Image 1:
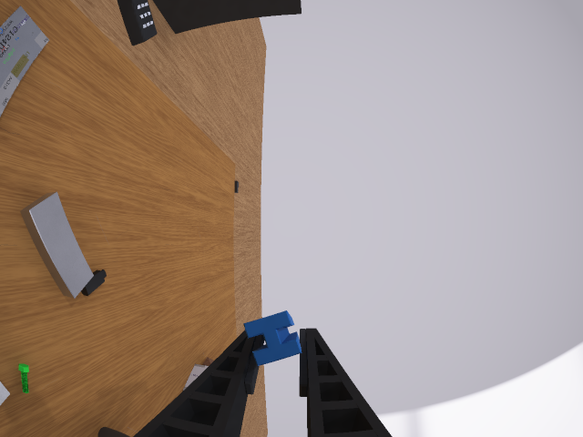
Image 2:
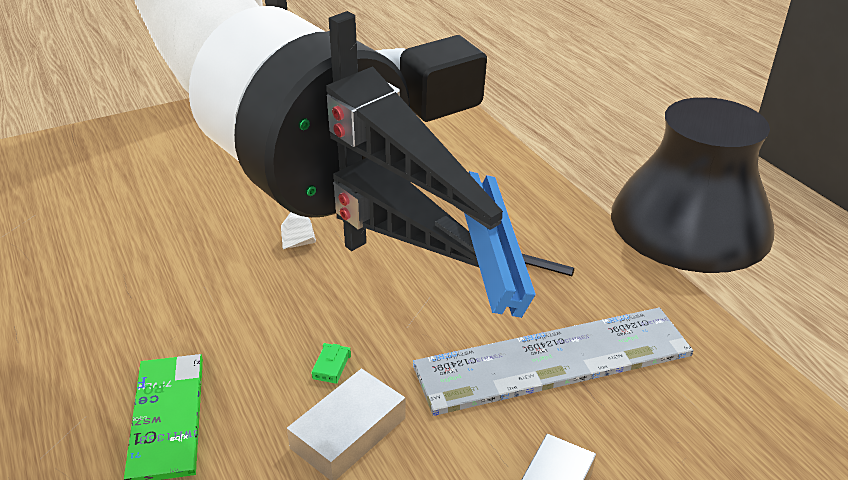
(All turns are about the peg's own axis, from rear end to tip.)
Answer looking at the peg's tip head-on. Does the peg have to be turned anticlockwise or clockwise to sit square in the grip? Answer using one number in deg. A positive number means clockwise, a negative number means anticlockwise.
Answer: -20

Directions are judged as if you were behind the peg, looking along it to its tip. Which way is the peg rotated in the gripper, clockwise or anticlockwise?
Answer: Anticlockwise

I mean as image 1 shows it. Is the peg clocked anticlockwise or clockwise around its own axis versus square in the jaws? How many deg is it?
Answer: 20° anticlockwise

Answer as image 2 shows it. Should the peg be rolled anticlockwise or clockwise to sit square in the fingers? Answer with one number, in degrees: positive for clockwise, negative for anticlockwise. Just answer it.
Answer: -20

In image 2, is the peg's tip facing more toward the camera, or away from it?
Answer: Toward

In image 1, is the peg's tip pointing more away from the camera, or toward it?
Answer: Away
